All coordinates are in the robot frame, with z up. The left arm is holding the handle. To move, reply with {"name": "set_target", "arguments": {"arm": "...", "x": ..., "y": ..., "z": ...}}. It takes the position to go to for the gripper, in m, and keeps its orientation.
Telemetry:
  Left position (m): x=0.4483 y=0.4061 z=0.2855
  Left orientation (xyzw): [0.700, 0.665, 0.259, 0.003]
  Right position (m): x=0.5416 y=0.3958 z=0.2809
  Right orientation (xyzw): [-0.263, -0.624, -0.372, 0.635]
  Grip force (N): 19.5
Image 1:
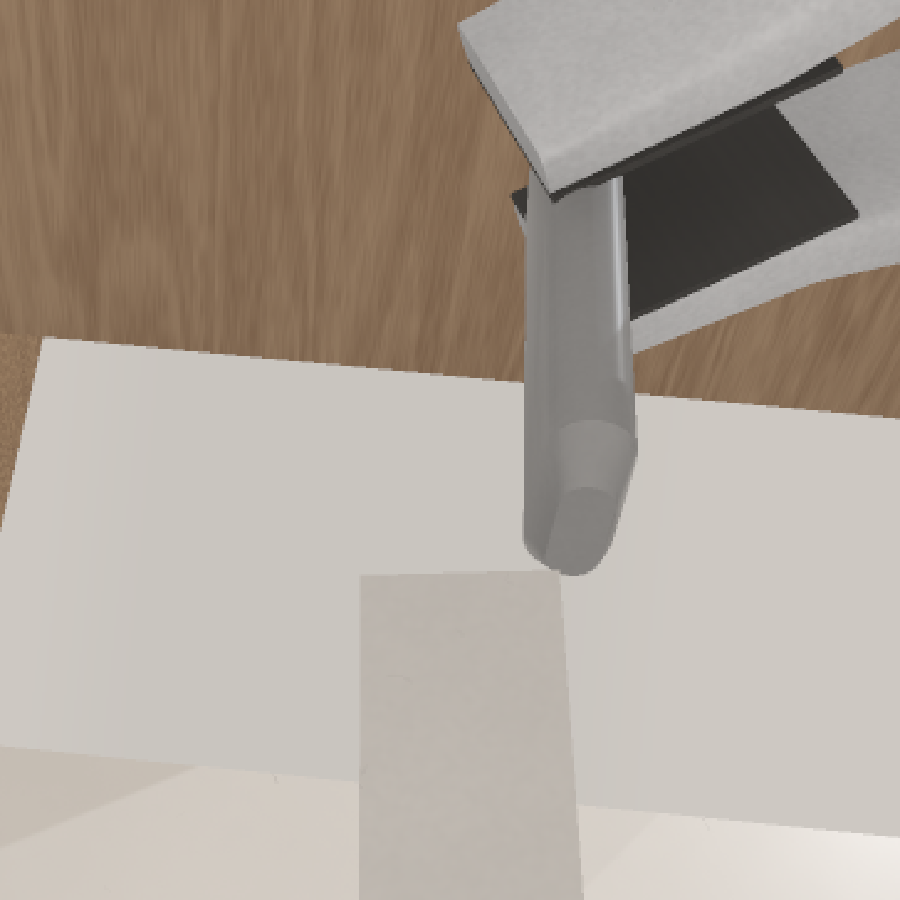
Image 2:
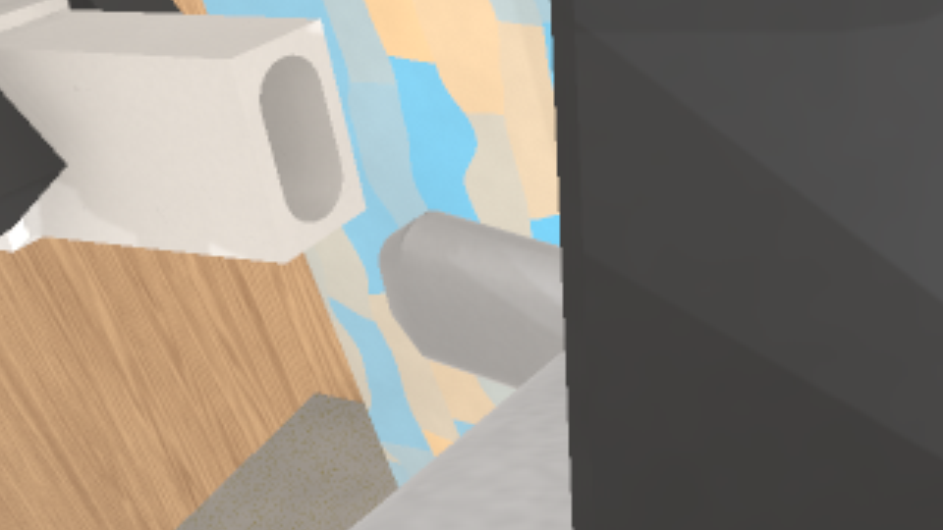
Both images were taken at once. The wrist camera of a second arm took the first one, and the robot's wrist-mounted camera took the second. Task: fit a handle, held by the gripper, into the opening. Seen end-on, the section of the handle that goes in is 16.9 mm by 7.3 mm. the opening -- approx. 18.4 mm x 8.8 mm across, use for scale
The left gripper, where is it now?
x=0.4483 y=0.4061 z=0.2855

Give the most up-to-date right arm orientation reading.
[-0.263, -0.624, -0.372, 0.635]

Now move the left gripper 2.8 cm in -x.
{"name": "set_target", "arguments": {"arm": "left", "x": 0.4203, "y": 0.4061, "z": 0.2855}}
